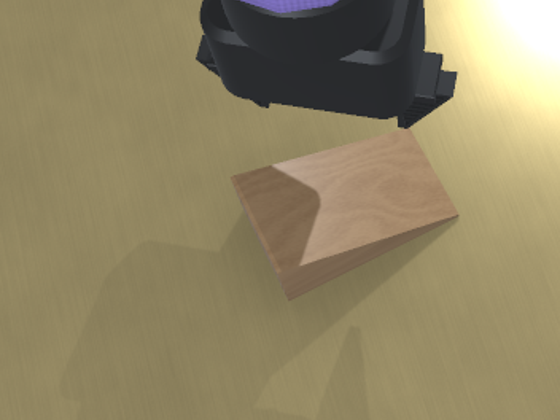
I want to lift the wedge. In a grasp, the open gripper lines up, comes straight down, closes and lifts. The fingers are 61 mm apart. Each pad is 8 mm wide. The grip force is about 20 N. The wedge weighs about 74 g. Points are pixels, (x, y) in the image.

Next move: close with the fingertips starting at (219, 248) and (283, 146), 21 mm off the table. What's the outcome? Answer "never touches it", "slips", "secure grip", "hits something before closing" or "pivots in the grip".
slips
